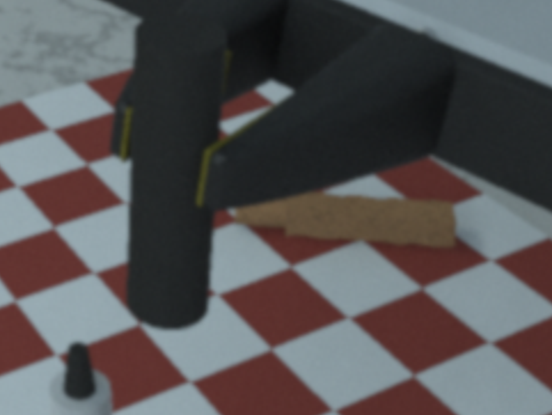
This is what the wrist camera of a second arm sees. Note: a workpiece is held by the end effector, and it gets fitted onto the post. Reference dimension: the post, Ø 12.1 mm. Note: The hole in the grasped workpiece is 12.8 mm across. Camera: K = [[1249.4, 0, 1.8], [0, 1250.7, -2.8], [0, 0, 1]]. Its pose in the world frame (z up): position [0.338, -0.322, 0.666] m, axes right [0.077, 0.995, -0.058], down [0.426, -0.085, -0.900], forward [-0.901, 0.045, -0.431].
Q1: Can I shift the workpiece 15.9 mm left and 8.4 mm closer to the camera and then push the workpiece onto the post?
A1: Not yet. Swing the workpiece's tail end 2 deg left, pivoting on its lower end. Then make that move, and push it straight on.

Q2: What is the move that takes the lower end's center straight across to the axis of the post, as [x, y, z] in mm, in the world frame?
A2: [5.9, -16.9, 0.0]

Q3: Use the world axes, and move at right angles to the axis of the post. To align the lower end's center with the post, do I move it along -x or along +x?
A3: +x

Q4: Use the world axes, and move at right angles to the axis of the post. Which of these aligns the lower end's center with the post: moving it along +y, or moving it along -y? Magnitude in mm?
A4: -y, 16.9 mm

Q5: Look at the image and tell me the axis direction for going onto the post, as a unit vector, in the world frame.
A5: [0.00, 0.00, -1.00]

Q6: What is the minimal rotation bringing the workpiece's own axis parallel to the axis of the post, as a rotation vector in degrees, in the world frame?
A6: [2, 0, 0]
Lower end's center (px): [167, 303]
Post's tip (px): [78, 348]
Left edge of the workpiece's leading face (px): [125, 302]
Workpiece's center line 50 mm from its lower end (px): [179, 57]
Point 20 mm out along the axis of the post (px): [74, 256]
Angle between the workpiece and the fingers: 92 deg
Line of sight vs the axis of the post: 49 deg
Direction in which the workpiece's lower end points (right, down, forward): [0.02, 0.90, 0.43]
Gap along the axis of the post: 3.0 mm
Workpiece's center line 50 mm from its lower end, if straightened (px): [166, 57]
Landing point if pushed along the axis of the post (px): [167, 317]
